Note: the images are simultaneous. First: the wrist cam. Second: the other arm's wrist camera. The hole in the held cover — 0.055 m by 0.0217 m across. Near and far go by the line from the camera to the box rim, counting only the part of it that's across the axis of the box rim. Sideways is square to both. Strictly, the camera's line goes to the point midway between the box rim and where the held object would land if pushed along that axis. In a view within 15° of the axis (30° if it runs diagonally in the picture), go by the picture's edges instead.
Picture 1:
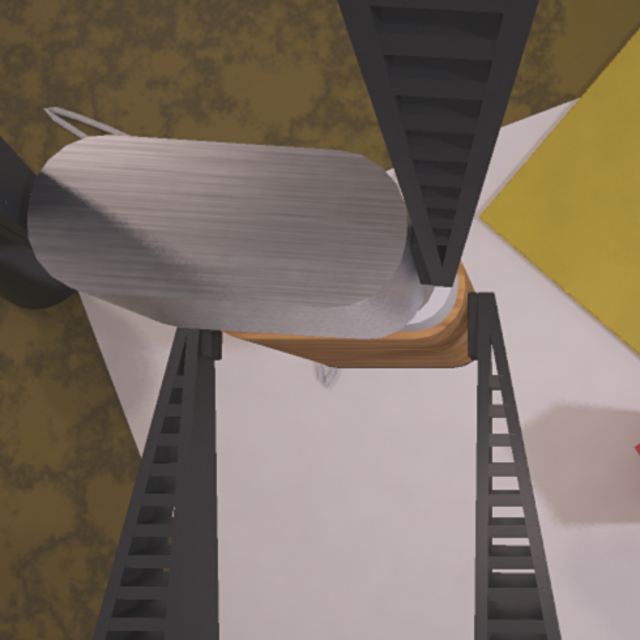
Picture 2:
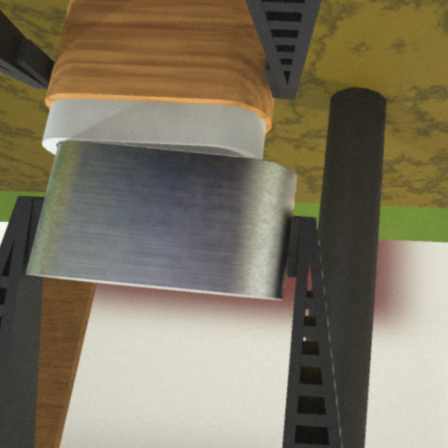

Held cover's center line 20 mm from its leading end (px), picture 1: [242, 240]
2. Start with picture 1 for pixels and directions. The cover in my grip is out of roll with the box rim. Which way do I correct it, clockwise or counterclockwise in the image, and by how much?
Counterclockwise, by 3°.
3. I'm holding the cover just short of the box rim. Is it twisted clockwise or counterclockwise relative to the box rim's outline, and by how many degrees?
Clockwise, 3 degrees.
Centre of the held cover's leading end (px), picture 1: [278, 270]
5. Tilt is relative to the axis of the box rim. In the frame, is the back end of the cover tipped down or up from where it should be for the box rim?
up
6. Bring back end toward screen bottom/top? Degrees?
Toward screen bottom, 2°
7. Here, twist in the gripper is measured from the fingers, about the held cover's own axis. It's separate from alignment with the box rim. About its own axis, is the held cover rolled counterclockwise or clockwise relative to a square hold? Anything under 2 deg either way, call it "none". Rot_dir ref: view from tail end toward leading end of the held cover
none
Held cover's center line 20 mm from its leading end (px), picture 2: [167, 243]
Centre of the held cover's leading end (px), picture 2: [181, 164]
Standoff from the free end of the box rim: 2 mm
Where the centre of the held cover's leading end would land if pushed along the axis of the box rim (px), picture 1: [281, 272]
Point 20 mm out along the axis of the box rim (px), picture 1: [281, 248]
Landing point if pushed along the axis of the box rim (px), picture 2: [182, 157]
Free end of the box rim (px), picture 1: [316, 273]
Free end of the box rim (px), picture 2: [154, 156]
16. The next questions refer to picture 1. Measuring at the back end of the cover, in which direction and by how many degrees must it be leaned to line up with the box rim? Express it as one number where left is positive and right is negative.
+2°
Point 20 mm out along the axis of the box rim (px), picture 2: [141, 234]
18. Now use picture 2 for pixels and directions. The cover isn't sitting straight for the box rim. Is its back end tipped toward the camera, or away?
Away
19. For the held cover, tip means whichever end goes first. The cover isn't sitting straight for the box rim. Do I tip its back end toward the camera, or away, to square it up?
Toward
